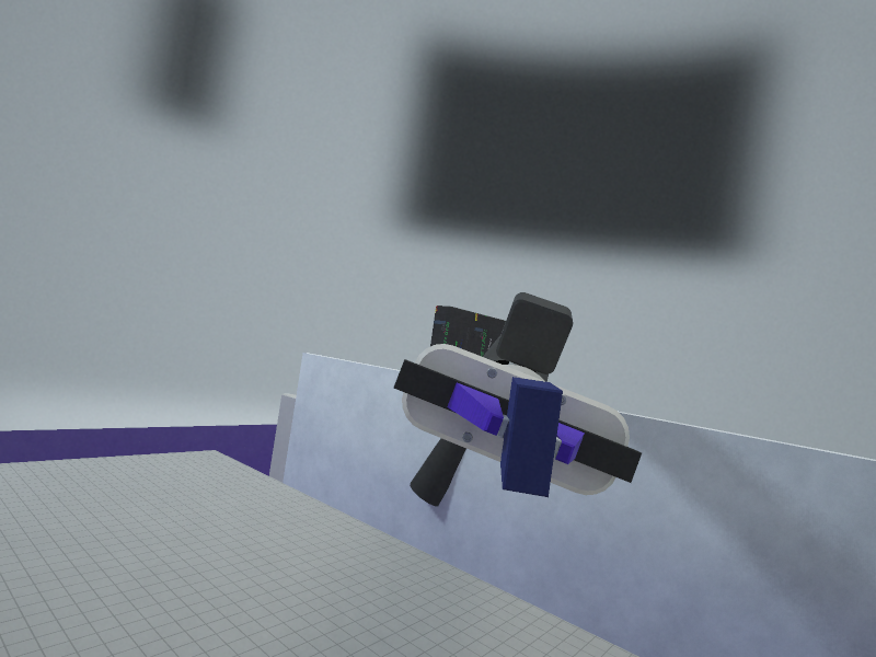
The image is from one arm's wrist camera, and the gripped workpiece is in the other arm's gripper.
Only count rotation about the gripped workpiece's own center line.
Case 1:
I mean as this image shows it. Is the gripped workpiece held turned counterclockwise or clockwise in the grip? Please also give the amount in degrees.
13 degrees counterclockwise
